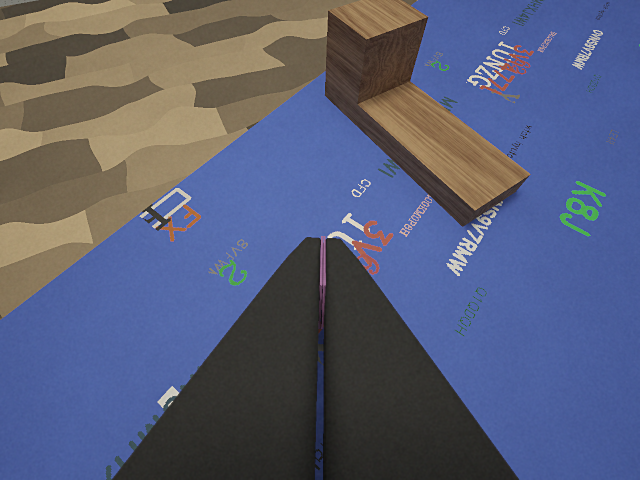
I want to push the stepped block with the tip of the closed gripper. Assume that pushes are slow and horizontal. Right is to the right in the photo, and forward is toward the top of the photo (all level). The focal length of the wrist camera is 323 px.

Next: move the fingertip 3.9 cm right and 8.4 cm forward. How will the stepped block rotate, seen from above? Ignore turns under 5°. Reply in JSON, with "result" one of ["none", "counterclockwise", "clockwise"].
{"result": "counterclockwise"}
